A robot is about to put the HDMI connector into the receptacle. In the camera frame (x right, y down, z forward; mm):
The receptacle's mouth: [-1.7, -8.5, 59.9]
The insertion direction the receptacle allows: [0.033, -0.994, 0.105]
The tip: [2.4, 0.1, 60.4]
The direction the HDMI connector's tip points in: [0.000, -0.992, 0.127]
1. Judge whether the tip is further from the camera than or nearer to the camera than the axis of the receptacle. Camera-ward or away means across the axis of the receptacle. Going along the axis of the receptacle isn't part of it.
further

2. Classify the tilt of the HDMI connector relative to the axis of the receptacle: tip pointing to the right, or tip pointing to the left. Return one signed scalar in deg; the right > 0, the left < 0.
-1.9

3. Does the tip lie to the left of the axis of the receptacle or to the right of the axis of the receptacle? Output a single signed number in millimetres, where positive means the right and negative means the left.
4.3

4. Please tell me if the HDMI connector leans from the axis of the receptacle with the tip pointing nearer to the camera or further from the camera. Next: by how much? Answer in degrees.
further, 1.2°
